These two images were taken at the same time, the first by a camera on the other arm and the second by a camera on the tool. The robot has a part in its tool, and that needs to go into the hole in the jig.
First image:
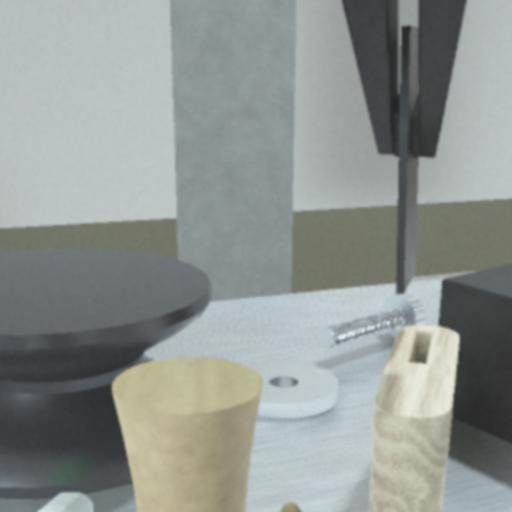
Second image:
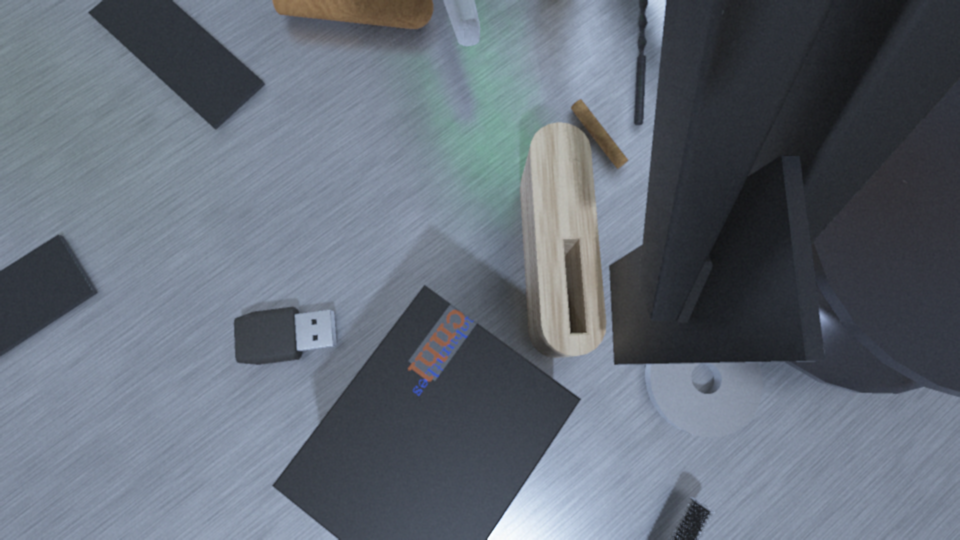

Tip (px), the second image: [615, 314]
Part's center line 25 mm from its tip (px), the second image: [654, 301]
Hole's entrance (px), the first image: [421, 346]
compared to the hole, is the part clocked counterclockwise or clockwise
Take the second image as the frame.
clockwise
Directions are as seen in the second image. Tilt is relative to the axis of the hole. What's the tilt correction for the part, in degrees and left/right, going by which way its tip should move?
2° right
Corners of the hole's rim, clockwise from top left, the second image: [563, 238], [579, 238], [587, 332], [570, 333]
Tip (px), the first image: [405, 283]
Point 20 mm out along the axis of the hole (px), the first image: [426, 278]
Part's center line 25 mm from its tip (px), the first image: [408, 197]
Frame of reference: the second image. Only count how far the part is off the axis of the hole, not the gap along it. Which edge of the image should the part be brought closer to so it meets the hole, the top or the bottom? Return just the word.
top
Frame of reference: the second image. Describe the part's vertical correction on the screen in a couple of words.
Move it up
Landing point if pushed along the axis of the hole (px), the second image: [600, 319]
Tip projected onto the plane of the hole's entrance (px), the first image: [402, 333]
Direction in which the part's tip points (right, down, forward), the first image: [0.02, 0.94, 0.35]
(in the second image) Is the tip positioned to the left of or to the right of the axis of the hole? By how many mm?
6.8 mm right
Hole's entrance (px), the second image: [575, 285]
